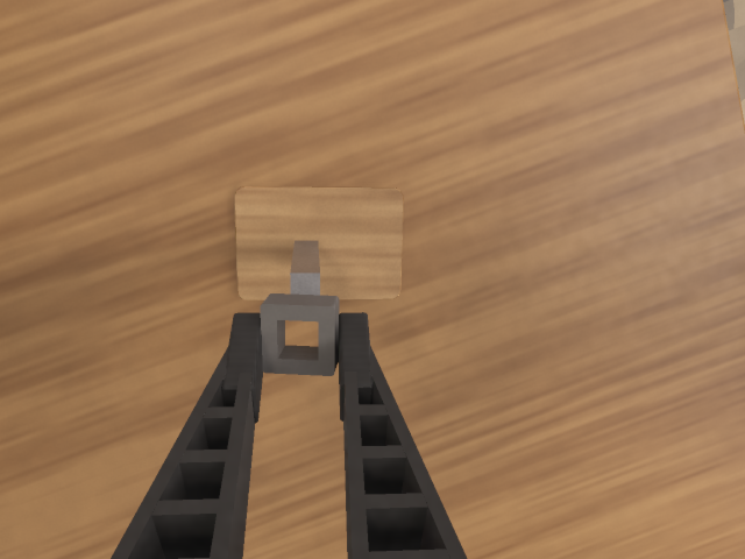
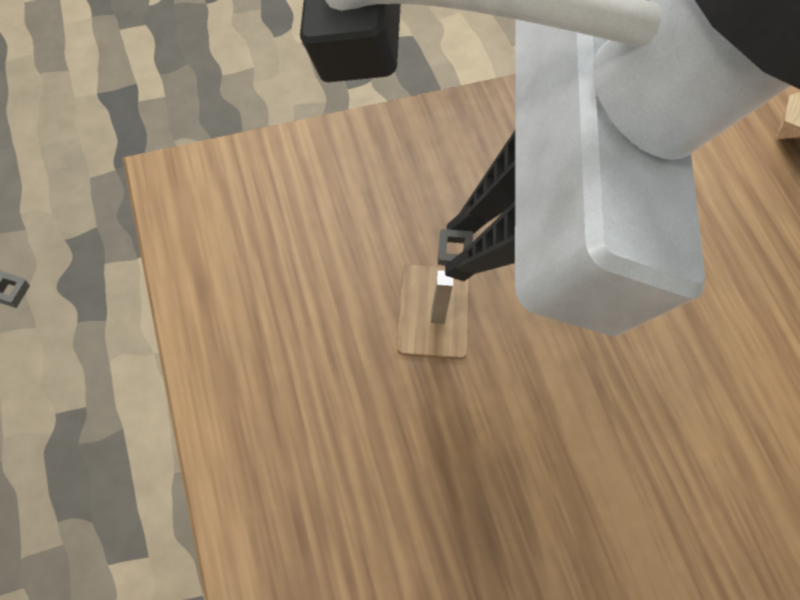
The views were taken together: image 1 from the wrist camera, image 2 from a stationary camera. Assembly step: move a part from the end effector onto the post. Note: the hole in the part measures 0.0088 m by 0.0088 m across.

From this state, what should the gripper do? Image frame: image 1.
Tilt the part's back end 10° right, pivoting on its leading end. Move the part 1.8 mm to the near side. Then slide it straight on.
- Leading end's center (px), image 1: x=304, y=327
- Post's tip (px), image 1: x=305, y=287
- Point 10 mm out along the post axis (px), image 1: x=305, y=297
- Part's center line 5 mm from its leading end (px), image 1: x=300, y=335
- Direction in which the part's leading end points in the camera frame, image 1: [0.07, -0.27, 0.96]
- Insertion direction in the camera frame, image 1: [-0.10, -0.24, 0.96]
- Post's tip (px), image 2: x=445, y=278
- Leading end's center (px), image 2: x=454, y=251
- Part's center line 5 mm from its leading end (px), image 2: x=455, y=247
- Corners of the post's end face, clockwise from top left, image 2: x=437, y=270, x=453, y=271, x=452, y=285, x=437, y=284
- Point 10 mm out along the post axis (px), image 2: x=447, y=268
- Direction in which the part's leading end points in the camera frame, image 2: [-0.05, 0.29, 0.95]
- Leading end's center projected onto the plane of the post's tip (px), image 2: x=448, y=278
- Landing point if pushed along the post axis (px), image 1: x=305, y=294
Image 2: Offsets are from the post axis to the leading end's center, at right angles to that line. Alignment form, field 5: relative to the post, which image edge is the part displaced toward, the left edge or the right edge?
Right edge
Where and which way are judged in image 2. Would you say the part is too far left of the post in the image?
No
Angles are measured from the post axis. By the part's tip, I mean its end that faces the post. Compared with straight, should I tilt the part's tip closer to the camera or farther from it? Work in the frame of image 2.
Closer to the camera.
